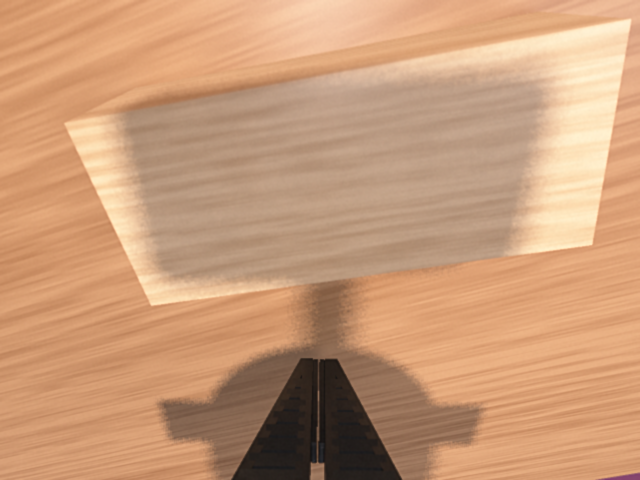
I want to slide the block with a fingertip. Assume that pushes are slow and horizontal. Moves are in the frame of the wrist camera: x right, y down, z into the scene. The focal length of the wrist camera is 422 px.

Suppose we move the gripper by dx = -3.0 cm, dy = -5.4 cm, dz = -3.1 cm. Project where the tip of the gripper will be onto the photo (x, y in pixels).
[202, 193]

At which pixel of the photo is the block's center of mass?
[343, 159]

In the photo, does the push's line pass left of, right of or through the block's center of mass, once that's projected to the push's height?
Left of it

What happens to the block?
It slides, and turns clockwise by about 25° (seen from above).
